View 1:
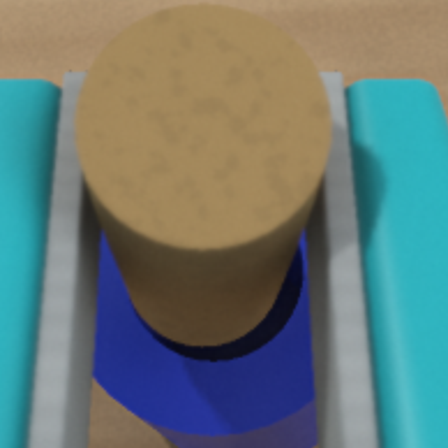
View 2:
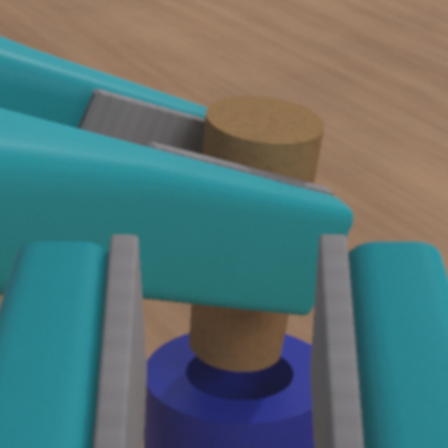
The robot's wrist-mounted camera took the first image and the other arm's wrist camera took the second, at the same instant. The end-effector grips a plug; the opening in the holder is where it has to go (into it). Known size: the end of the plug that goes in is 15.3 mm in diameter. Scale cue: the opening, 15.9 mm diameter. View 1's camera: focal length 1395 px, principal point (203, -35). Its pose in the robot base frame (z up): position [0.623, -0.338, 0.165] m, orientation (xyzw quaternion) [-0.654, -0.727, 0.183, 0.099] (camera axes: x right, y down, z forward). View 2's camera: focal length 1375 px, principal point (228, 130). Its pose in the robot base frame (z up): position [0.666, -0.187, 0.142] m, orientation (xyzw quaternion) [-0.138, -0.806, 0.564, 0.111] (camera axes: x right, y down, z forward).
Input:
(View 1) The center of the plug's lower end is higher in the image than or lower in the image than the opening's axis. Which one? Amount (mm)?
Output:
lower, 0.5 mm
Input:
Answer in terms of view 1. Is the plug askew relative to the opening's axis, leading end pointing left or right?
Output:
left
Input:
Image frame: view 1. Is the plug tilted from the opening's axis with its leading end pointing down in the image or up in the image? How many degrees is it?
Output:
down, 3 degrees
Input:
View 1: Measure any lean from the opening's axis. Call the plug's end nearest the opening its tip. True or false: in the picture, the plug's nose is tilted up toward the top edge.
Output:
False
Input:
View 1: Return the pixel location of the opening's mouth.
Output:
(214, 269)
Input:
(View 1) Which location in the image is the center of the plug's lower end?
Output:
(203, 265)
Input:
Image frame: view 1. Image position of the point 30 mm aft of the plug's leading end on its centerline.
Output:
(203, 152)
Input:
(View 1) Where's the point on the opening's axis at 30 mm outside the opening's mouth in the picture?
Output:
(175, 183)
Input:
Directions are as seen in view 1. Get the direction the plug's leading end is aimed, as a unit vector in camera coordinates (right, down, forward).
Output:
[0.00, 0.44, 0.90]
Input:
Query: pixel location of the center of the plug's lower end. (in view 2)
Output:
(235, 345)
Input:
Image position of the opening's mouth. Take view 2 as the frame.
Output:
(239, 372)
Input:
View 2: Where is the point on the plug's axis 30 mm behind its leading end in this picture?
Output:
(259, 159)
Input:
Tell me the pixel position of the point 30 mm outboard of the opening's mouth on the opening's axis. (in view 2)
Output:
(245, 182)
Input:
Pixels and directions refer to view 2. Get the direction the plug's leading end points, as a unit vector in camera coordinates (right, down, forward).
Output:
[-0.11, 0.91, 0.39]
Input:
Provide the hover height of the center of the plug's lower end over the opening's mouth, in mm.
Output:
4.3 mm
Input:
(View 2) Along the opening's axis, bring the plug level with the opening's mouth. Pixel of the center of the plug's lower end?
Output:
(234, 371)
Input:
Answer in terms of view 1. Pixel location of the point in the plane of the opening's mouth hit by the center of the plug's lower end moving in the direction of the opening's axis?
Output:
(207, 275)
